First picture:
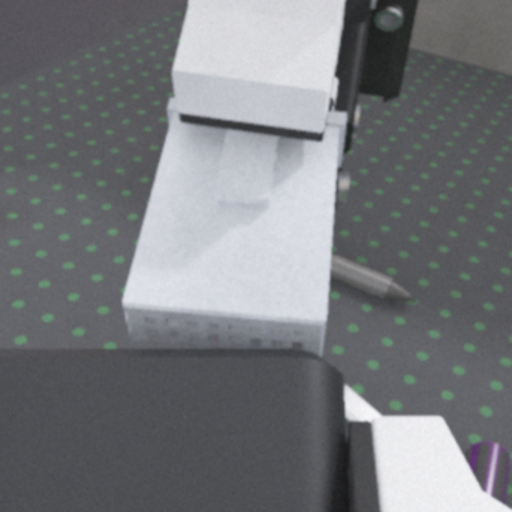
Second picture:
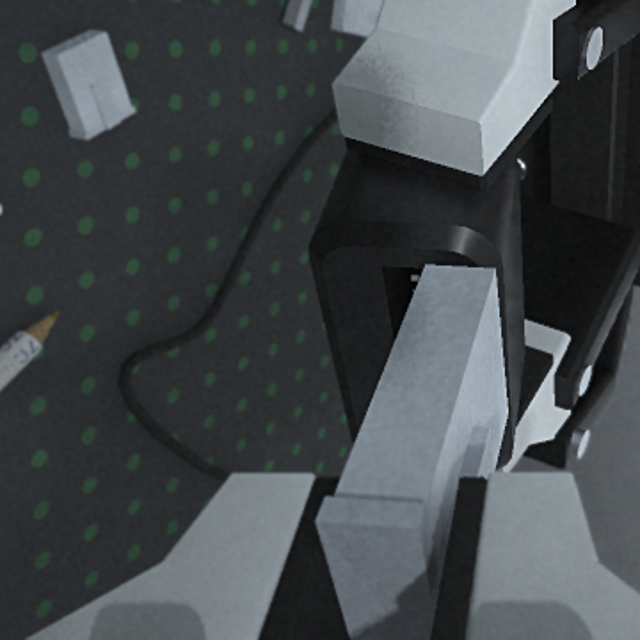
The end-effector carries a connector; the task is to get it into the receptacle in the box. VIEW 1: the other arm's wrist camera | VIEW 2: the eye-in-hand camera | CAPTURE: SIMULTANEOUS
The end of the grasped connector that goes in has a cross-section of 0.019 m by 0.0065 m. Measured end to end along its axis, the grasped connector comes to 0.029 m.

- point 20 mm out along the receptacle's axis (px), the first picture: (213, 213)
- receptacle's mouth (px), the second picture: (429, 338)
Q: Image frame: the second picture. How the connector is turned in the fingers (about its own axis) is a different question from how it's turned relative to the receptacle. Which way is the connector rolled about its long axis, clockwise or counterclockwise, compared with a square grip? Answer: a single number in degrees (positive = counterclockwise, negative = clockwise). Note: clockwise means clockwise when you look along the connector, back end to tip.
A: 0
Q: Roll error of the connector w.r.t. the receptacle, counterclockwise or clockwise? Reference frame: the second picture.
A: counterclockwise
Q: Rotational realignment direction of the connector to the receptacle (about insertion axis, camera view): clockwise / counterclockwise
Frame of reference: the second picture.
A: clockwise
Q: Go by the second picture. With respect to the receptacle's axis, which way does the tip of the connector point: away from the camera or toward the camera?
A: away
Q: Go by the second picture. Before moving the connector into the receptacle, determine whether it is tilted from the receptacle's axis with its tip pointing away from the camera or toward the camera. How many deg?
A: away, 4 degrees
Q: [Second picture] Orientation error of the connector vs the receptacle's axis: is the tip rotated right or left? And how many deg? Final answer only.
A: right, 5 degrees
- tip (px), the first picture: (224, 333)
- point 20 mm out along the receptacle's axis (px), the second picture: (388, 515)
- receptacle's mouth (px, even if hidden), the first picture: (200, 376)
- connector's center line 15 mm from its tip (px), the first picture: (244, 213)
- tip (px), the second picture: (470, 340)
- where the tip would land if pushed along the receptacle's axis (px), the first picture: (223, 355)
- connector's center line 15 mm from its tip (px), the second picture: (432, 463)
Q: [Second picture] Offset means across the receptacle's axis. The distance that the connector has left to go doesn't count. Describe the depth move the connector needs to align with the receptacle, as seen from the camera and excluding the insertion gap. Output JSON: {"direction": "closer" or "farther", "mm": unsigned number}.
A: {"direction": "farther", "mm": 3}
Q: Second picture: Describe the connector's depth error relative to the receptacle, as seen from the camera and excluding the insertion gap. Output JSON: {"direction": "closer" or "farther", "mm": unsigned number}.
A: {"direction": "closer", "mm": 3}
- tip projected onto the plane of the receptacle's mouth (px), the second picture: (473, 323)
